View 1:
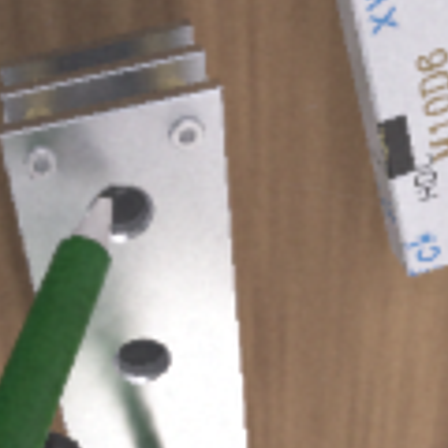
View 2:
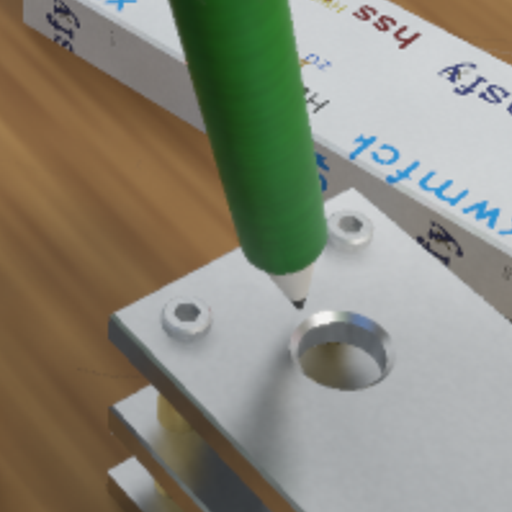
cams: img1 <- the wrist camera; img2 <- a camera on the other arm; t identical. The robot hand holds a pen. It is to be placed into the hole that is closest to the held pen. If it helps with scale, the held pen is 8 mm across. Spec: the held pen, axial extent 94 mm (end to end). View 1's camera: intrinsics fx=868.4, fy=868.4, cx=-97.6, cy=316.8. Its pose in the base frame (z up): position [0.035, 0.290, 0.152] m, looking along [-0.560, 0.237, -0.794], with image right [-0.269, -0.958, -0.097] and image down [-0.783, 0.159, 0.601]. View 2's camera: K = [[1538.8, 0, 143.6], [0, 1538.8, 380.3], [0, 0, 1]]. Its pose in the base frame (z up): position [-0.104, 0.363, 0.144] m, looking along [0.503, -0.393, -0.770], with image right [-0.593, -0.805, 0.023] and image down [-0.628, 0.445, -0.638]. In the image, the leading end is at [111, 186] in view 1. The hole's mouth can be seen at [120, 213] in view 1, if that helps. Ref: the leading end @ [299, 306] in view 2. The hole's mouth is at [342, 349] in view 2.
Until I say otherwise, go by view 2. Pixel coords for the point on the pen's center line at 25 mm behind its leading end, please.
[272, 186]
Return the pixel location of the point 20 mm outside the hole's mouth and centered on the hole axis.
[370, 200]
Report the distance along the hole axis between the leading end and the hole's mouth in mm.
2 mm
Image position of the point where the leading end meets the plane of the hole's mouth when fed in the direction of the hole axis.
[298, 316]
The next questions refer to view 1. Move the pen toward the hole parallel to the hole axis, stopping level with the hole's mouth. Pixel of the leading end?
[110, 181]
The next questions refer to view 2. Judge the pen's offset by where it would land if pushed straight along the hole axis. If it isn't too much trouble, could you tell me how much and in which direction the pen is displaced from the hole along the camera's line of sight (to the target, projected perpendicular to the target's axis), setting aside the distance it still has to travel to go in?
3 mm away from the camera
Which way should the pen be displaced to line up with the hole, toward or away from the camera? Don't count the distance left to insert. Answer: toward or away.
toward
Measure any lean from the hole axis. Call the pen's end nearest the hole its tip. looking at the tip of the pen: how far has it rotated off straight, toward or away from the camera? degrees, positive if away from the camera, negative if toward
+20°
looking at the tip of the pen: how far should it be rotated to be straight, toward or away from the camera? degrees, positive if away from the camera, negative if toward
-20°
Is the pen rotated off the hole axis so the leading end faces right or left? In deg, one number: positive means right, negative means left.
8
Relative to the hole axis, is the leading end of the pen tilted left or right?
Right
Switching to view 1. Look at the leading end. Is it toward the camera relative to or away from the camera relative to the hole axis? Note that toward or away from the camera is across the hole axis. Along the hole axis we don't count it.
Toward
